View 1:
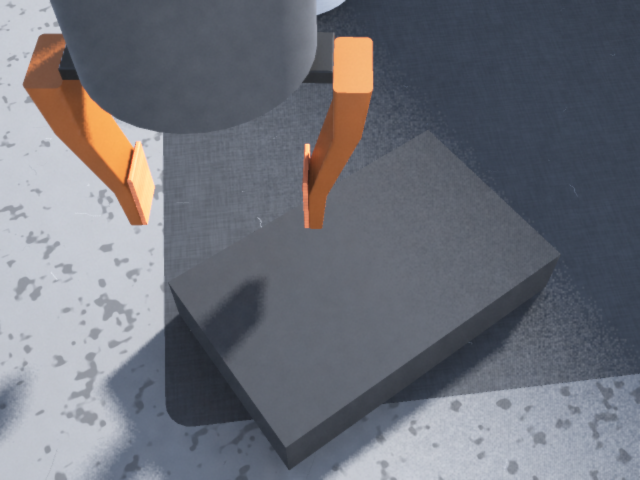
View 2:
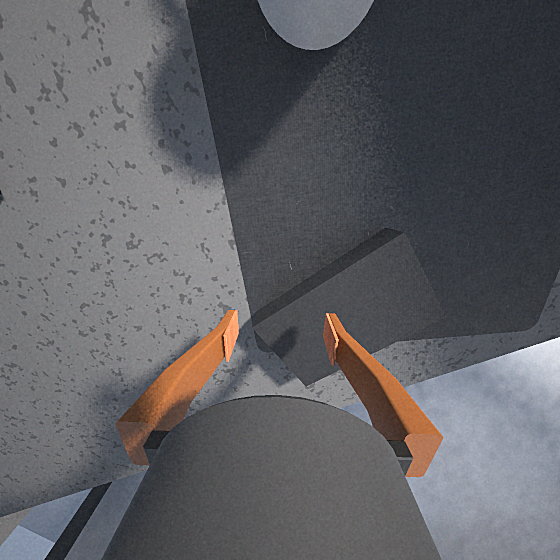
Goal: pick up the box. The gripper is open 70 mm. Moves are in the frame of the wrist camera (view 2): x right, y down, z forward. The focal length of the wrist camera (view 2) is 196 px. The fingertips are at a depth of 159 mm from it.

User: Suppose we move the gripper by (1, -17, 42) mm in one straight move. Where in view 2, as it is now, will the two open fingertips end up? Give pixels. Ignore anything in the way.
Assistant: (247, 297) and (315, 299)

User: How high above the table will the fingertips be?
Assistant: 13 mm

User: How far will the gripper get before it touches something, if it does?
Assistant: About 28 mm

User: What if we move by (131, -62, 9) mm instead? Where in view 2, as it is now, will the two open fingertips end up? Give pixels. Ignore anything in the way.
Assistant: (391, 247) and (473, 250)

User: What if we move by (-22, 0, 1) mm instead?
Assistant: (211, 321) and (296, 324)

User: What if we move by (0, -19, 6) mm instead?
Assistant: (239, 298) and (322, 300)

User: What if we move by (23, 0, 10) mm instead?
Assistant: (267, 319) and (348, 322)
